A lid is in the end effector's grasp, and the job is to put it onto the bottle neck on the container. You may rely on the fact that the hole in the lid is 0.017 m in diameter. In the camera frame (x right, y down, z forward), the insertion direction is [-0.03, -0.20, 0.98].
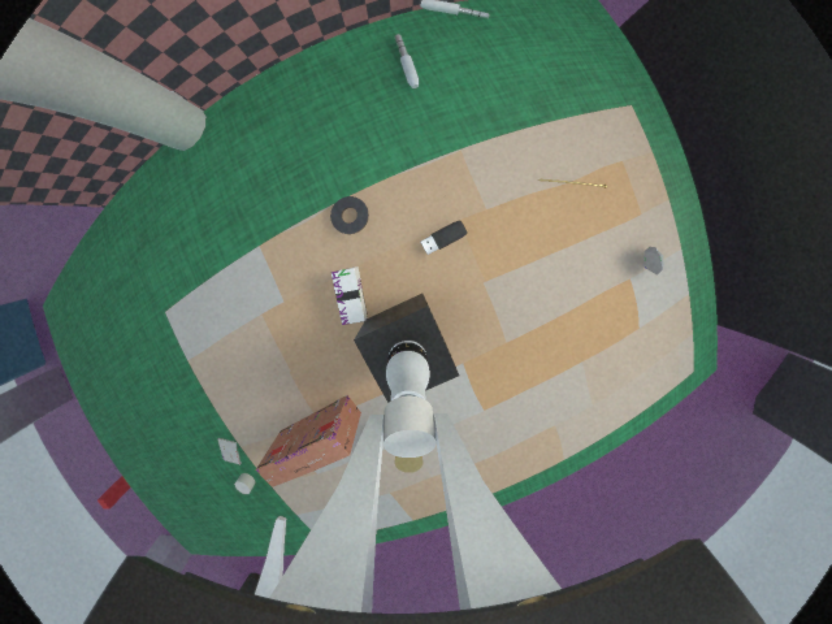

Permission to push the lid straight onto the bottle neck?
No. Tilt the lid's rear end 21° toward the viewer, pivoting on its leading end. Shift the lid 3.5 mm away from the viewer. Then guide it straight on.
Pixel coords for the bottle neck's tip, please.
[408, 407]
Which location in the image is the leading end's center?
[408, 411]
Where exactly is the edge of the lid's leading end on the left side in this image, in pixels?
[384, 411]
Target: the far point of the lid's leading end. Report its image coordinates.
[408, 425]
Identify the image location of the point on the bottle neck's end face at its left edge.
[389, 407]
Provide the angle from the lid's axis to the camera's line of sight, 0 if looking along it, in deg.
51°
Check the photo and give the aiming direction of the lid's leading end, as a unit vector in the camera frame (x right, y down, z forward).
[-0.05, -0.53, 0.85]
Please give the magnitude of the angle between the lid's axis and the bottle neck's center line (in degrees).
21°
